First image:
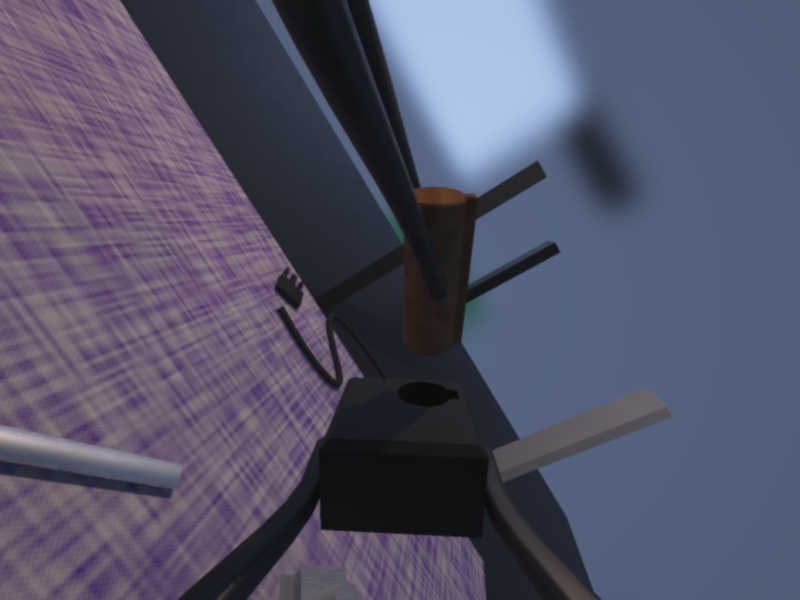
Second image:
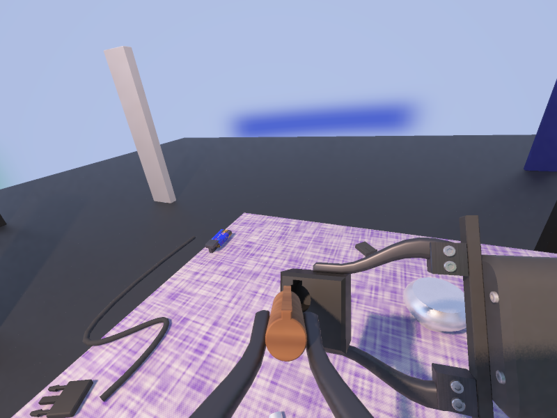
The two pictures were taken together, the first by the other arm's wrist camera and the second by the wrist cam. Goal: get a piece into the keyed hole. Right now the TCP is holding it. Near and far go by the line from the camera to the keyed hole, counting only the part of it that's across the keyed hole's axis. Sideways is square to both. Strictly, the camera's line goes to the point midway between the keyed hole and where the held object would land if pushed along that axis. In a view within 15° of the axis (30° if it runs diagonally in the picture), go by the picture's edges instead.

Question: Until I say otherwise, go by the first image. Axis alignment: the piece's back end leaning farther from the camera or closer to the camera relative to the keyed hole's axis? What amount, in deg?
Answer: Closer, 21.5°

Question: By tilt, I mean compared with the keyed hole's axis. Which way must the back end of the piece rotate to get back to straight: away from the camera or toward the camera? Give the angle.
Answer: Away from the camera, 21.5°

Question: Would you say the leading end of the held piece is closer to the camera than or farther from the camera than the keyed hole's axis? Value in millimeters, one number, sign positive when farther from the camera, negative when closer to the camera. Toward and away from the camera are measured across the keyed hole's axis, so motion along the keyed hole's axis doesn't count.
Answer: -0.4

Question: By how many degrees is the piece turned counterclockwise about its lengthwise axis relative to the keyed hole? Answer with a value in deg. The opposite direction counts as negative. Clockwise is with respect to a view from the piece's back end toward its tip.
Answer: 0.0
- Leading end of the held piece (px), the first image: (428, 340)
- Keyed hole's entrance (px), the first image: (424, 393)
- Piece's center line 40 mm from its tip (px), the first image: (434, 212)
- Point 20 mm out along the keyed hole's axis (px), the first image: (426, 332)
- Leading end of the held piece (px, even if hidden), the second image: (286, 304)
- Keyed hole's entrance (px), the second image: (297, 298)
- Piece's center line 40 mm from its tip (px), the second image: (286, 334)
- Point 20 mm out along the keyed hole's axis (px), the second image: (284, 306)
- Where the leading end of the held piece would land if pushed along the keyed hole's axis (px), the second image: (297, 297)
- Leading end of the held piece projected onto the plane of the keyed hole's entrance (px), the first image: (425, 393)
